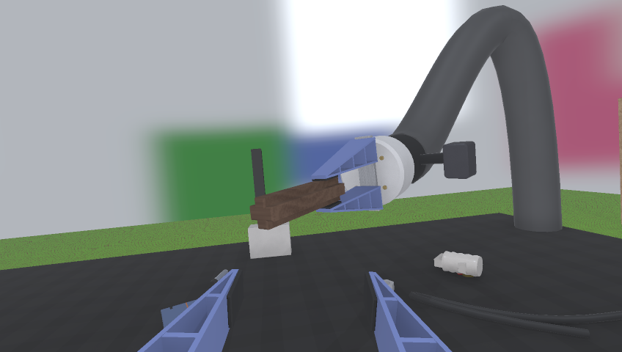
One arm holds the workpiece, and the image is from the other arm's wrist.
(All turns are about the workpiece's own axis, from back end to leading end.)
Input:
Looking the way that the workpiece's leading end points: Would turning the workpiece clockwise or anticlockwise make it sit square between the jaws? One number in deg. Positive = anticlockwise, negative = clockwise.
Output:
0
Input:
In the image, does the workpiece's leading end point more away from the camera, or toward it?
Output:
Toward
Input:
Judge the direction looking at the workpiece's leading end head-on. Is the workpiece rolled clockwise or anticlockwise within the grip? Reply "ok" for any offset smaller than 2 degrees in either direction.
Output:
ok
